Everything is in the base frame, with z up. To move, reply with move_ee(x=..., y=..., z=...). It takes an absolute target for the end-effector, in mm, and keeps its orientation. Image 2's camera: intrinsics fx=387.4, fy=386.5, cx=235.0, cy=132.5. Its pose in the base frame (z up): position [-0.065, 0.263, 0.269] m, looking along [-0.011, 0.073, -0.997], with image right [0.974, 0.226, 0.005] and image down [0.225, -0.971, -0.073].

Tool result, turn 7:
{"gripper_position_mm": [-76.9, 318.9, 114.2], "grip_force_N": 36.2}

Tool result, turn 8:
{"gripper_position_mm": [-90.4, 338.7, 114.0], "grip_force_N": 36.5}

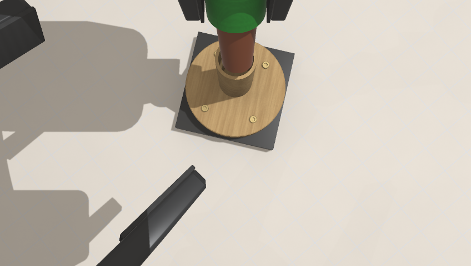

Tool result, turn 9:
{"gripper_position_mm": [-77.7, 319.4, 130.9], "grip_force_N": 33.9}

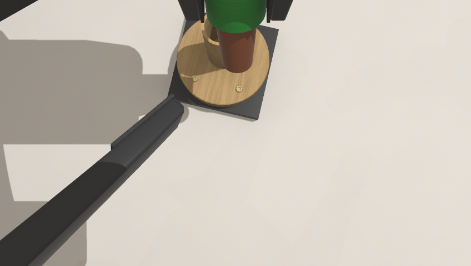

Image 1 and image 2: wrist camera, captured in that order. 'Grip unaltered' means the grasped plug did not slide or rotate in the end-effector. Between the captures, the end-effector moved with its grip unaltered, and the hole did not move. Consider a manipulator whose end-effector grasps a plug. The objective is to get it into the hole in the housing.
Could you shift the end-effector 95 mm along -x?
move_ee(x=-172.7, y=319.4, z=130.9)

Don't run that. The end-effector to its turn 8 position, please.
move_ee(x=-90.4, y=338.7, z=114.0)

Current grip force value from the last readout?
33.9 N
